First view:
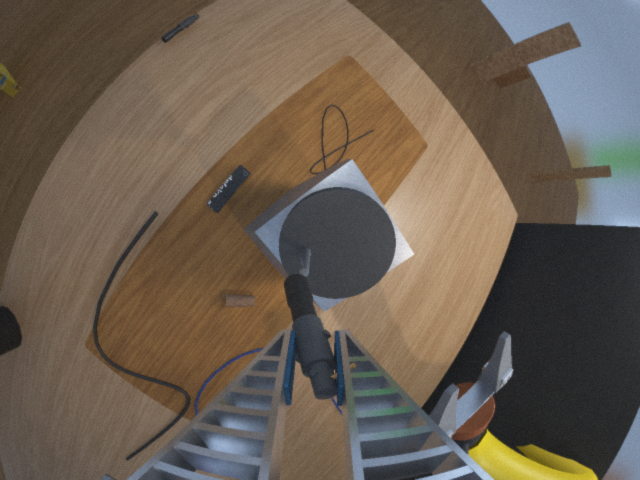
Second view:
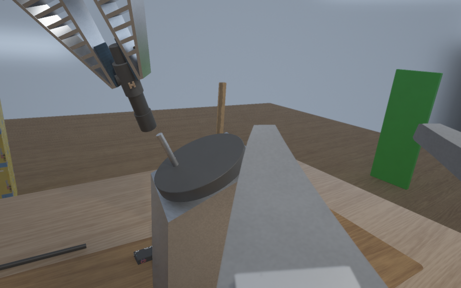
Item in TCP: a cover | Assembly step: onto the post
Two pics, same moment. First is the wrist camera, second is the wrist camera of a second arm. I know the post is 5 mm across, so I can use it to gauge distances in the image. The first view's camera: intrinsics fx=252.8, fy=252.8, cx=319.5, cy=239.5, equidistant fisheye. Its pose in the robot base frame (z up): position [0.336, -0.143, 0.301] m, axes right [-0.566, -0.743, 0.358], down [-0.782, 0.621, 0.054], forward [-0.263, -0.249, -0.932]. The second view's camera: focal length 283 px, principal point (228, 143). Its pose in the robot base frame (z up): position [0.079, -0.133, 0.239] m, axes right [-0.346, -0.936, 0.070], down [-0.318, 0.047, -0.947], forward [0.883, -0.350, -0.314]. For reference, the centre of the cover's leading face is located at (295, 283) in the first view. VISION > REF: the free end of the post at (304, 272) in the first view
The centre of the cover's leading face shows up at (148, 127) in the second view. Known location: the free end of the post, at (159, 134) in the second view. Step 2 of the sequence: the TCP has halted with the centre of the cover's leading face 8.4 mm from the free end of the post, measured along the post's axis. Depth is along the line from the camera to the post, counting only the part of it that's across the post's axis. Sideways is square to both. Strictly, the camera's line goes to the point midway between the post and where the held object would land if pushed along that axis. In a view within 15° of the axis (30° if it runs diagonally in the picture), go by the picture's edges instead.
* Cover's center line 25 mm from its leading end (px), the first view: (304, 317)
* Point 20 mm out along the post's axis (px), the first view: (301, 292)
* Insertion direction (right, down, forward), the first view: [0.00, -0.34, 0.94]
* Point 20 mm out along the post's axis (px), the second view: (146, 111)
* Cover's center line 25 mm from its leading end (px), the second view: (137, 98)
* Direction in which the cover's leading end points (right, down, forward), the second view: [0.15, 0.77, 0.63]
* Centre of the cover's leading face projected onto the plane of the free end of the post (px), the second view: (153, 136)
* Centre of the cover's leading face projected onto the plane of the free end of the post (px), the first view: (297, 275)
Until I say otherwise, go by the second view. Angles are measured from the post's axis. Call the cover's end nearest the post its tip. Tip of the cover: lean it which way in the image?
Right
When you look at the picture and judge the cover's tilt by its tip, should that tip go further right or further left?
The tip should go further right.
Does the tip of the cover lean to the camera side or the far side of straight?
It leans to the far side, by 14°.
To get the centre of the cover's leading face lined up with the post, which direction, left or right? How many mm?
4.2 mm right
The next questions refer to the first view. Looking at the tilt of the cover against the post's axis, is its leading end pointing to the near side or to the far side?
Near side
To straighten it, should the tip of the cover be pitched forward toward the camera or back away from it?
The tip should be pitched back away from the camera.
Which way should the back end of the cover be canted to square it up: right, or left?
It should be canted left.
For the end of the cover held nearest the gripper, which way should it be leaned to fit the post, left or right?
left
